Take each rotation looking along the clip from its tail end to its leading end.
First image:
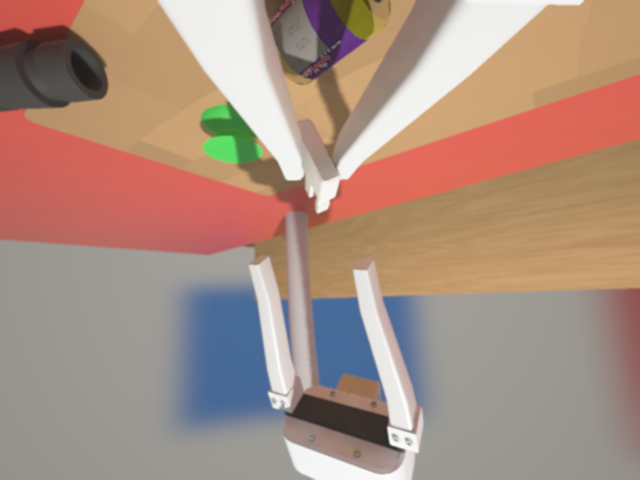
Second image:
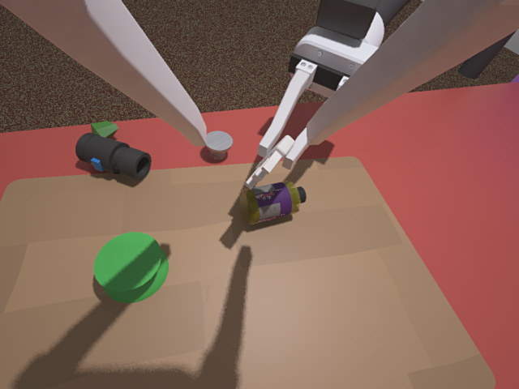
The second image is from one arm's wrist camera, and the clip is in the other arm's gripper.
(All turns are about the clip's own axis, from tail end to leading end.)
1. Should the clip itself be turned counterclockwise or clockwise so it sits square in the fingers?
clockwise
